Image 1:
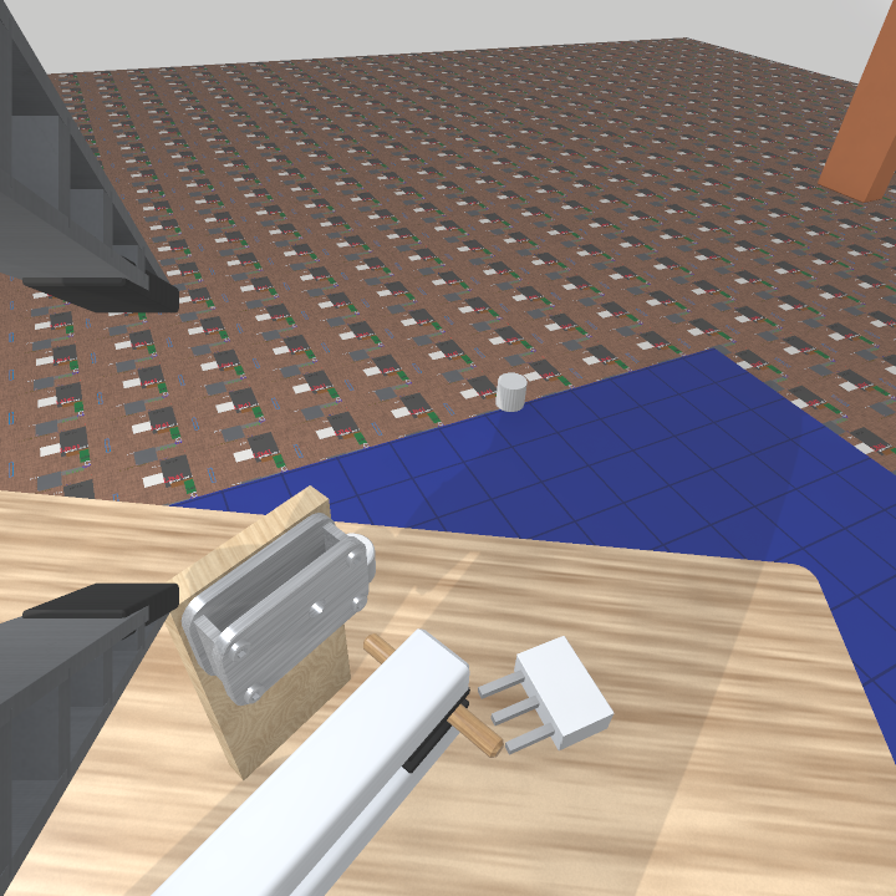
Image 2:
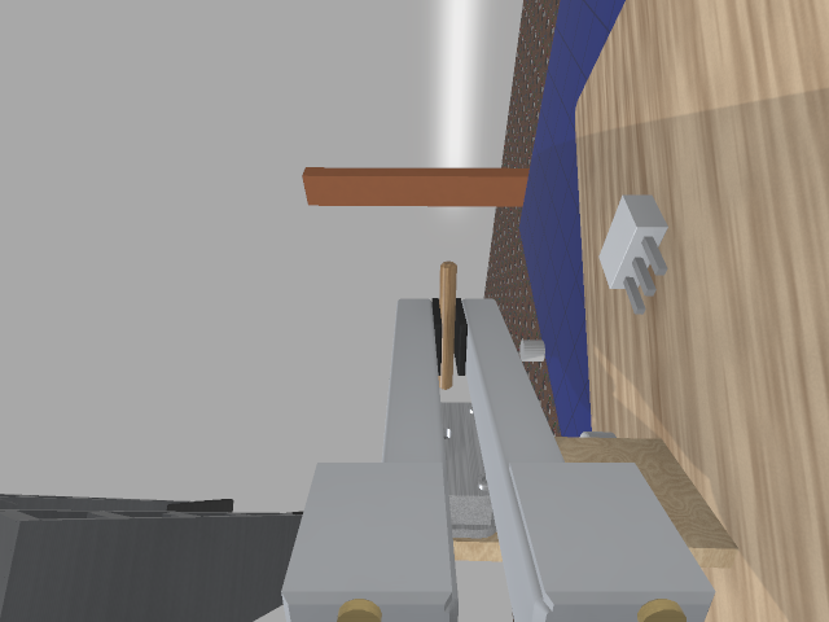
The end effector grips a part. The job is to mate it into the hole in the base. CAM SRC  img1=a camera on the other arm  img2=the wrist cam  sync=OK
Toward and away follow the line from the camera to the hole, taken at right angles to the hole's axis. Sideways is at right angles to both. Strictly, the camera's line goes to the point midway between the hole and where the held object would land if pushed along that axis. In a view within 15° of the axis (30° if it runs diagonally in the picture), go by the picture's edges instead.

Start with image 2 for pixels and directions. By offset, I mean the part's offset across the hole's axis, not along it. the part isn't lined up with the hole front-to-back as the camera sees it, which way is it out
back, away from the camera
